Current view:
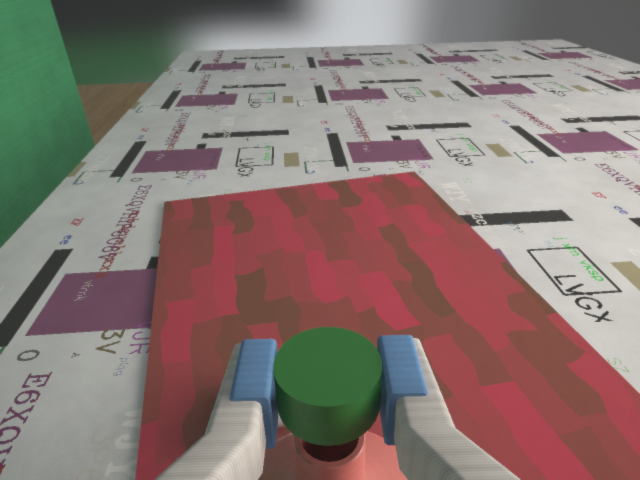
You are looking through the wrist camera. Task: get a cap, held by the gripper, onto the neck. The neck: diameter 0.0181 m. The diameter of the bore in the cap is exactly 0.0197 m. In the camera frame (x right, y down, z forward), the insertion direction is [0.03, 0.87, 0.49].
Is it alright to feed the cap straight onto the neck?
Yes. It's lined up and straight, so guide it straight on.
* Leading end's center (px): [328, 400]
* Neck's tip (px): [329, 434]
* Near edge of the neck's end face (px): [330, 468]
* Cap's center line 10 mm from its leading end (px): [327, 370]
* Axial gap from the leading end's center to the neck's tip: 11.8 mm
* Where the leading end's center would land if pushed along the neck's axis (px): [329, 433]
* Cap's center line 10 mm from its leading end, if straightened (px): [327, 370]
